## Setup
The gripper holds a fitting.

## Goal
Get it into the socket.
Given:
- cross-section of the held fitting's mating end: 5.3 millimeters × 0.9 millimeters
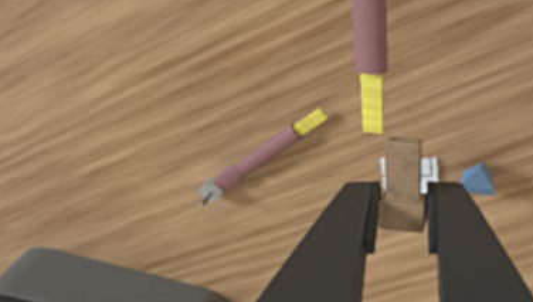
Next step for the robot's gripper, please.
Turn the fitting 7° counterclockwise, as seen from its back end. Shift the fitting 7.0 mm right and 1.8 mm towards the camera. Then push it straight in.
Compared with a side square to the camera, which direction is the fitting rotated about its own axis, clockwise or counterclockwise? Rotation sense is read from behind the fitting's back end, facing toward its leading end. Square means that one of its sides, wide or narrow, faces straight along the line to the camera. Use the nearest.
clockwise
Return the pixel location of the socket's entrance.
(403, 140)
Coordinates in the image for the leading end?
(373, 131)
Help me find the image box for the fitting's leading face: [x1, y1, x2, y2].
[362, 129, 384, 133]
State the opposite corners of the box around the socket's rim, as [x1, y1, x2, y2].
[391, 138, 415, 141]
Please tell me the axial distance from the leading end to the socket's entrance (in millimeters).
1.5 mm
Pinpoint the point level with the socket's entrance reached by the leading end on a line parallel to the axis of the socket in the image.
(373, 137)
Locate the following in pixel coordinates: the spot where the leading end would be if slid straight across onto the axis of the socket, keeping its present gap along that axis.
(403, 134)
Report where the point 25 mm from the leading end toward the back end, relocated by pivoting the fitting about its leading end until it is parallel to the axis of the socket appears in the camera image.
(369, 23)
